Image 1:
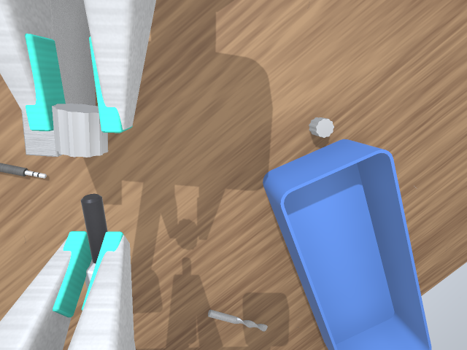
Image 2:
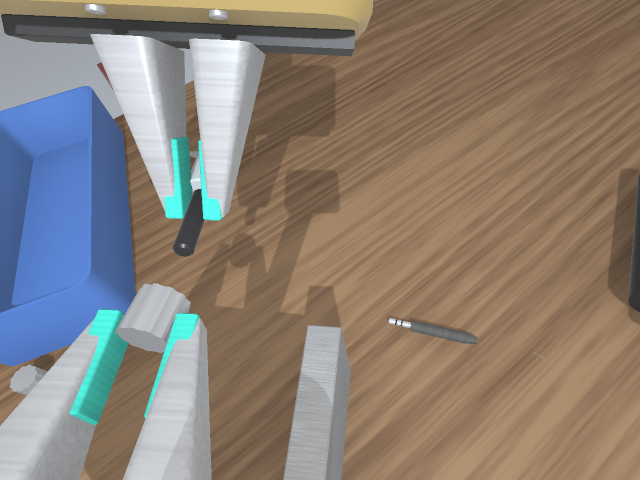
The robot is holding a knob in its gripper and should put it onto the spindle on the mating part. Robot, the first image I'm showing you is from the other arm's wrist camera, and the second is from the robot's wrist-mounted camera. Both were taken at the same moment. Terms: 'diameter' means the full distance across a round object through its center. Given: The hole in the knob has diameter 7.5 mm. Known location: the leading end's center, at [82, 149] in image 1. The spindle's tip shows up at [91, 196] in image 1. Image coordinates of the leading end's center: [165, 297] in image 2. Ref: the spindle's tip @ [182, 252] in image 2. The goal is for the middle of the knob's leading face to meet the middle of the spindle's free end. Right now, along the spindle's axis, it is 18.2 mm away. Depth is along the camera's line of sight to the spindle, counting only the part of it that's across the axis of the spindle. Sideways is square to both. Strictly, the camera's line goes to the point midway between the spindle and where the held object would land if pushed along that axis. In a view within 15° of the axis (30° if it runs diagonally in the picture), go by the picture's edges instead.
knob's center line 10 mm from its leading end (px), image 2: [151, 326]
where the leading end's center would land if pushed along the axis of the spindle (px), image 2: [182, 252]
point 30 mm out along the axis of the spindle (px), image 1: [76, 116]
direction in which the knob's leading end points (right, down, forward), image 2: [0.17, -0.76, 0.63]
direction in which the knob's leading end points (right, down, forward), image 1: [-0.16, 0.92, 0.35]
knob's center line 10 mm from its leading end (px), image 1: [81, 121]
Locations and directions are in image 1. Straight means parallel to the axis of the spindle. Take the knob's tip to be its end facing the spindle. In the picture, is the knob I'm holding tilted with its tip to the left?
Yes
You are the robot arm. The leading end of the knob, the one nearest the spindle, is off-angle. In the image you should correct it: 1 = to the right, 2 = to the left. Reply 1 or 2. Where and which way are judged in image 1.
1
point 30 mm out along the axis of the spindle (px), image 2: [153, 332]
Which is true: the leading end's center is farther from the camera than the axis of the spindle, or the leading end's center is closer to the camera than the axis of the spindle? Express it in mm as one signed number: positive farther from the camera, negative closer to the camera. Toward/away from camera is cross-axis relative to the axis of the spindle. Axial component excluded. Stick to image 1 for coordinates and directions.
0.0
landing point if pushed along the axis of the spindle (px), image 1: [91, 196]
